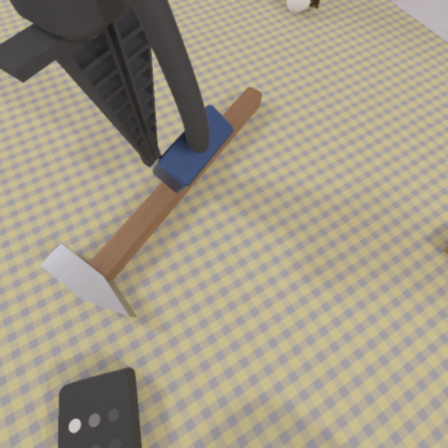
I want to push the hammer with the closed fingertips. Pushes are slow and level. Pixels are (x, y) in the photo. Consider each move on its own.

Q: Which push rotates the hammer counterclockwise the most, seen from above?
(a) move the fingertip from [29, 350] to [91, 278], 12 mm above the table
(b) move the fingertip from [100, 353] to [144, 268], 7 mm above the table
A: (b)
